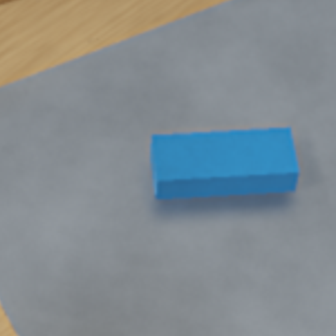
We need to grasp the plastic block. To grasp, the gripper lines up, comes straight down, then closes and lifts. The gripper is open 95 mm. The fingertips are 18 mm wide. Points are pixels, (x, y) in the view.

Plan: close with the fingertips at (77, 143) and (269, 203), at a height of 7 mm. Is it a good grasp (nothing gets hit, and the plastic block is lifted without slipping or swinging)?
No
